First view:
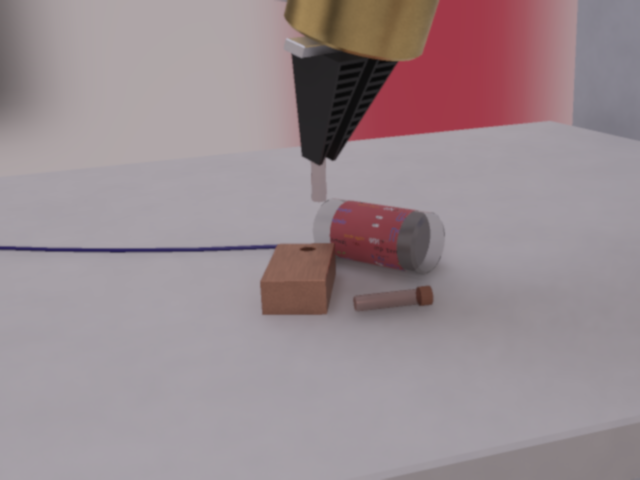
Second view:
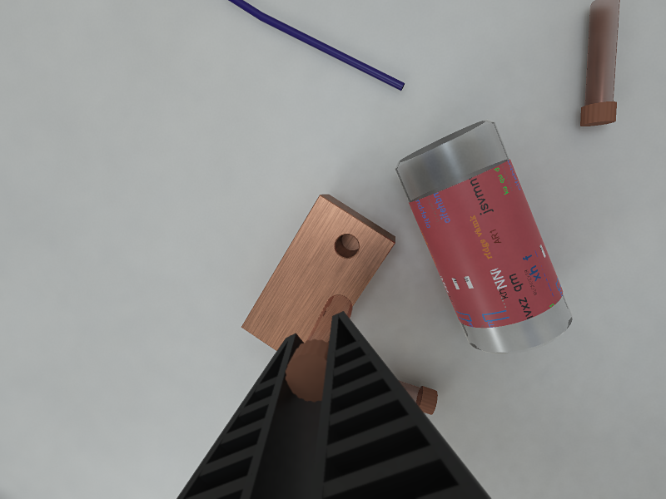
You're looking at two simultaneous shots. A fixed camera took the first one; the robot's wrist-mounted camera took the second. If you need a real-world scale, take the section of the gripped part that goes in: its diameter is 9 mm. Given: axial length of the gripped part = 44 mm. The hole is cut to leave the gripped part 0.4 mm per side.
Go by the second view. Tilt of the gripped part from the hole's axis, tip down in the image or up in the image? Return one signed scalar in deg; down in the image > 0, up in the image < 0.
-1

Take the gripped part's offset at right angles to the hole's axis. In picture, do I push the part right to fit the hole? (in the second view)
No

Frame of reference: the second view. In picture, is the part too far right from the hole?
Yes

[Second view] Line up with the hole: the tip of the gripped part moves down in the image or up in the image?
Up

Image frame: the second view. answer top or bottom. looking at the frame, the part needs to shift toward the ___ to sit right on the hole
top

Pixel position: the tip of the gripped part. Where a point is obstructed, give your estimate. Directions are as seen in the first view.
(319, 200)

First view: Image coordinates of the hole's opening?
(307, 248)

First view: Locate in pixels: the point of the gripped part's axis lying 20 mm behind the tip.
(318, 167)

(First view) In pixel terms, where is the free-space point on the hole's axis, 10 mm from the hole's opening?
(307, 233)

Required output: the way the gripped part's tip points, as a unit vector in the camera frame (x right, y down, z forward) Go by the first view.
[0.02, 0.95, 0.31]

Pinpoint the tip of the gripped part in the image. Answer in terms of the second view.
(339, 306)

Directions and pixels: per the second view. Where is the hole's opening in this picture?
(346, 246)

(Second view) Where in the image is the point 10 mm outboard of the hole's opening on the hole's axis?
(343, 250)

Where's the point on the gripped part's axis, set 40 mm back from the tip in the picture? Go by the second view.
(314, 368)

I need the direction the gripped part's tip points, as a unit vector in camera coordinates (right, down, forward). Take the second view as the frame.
[0.15, -0.19, 0.97]

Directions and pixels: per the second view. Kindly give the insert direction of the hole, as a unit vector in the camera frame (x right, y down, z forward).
[0.17, -0.16, 0.97]

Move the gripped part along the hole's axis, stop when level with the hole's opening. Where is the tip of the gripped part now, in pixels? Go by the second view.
(351, 281)

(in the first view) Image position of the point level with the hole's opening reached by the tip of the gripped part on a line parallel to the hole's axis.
(321, 254)
